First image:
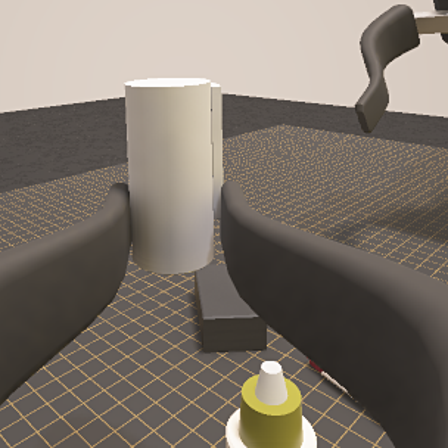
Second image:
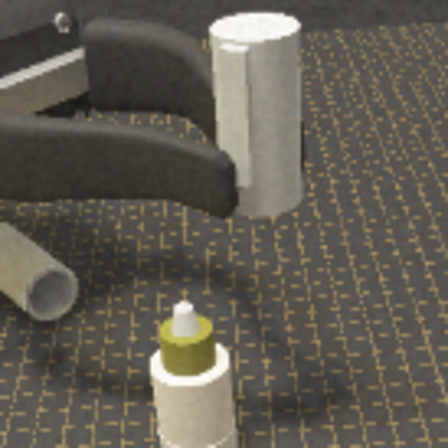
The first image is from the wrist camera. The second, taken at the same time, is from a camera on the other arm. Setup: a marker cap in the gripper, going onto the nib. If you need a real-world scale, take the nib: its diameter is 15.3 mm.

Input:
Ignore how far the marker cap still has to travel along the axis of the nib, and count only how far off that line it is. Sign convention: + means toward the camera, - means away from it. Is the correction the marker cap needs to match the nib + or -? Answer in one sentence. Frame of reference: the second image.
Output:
The correction is +.
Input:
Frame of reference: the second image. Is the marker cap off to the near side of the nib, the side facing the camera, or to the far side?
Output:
far
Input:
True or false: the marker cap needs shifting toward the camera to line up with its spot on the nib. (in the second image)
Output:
True
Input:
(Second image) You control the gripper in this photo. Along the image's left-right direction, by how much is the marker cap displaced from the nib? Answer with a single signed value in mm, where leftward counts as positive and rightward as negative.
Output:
-22.1 mm
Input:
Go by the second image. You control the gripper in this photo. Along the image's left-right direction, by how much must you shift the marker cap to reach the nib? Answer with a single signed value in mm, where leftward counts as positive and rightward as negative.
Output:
+22.1 mm
